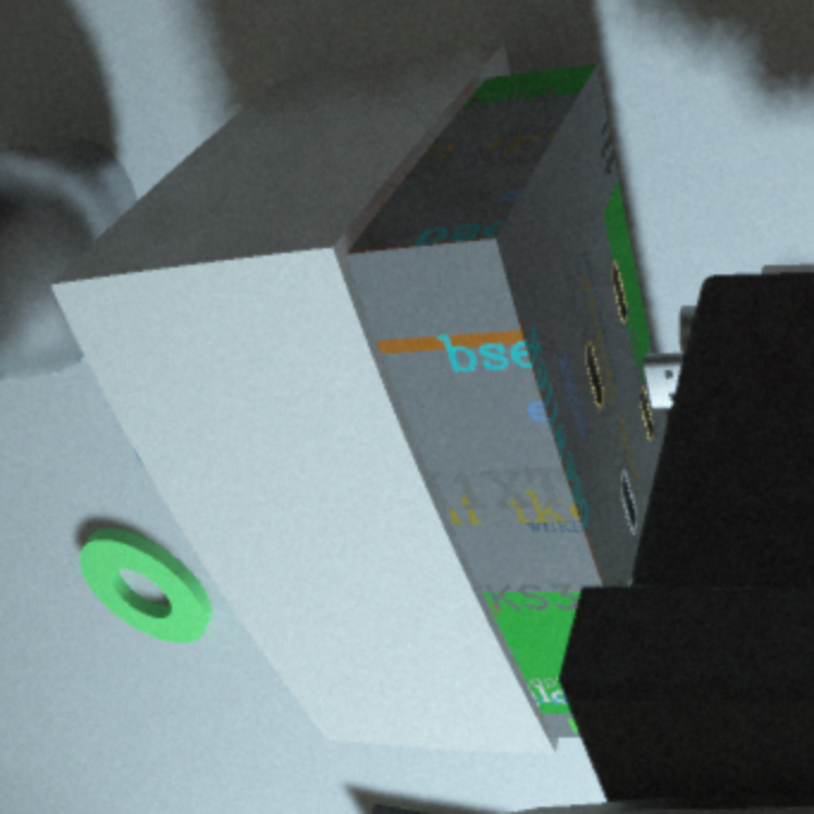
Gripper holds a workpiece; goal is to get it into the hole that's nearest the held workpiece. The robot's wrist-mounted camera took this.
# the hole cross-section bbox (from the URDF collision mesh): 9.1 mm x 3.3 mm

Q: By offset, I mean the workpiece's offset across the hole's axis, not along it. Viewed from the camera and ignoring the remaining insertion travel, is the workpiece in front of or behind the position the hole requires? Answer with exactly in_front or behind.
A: behind
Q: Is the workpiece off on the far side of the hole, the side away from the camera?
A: Yes
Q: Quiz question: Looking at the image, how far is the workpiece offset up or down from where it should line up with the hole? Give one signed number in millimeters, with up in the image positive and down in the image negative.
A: -1.2 mm
